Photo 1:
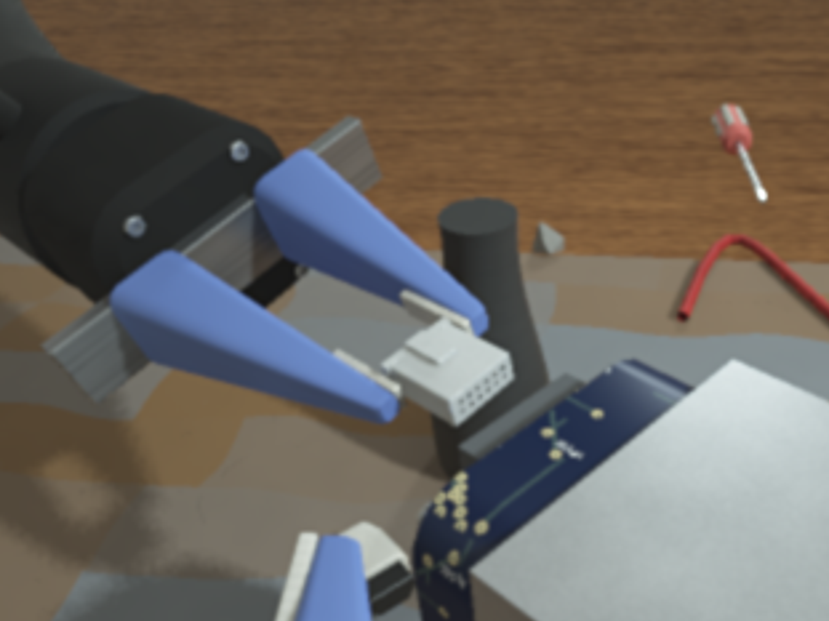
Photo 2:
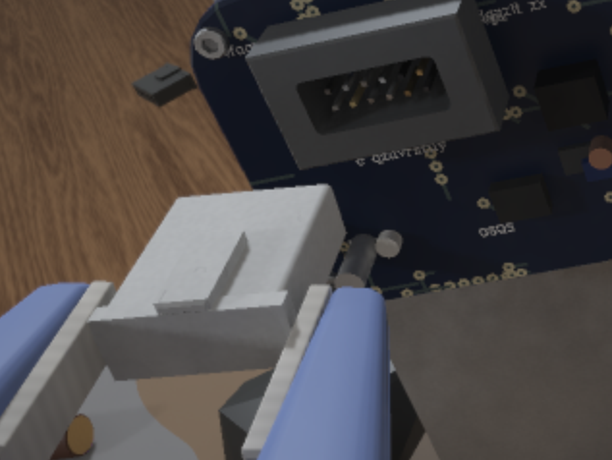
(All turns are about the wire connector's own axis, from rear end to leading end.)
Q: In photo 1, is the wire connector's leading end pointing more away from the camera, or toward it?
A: Toward
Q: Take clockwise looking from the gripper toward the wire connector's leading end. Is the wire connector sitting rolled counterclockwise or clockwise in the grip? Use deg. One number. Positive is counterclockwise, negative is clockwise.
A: 7
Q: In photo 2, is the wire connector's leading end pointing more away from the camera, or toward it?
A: Away
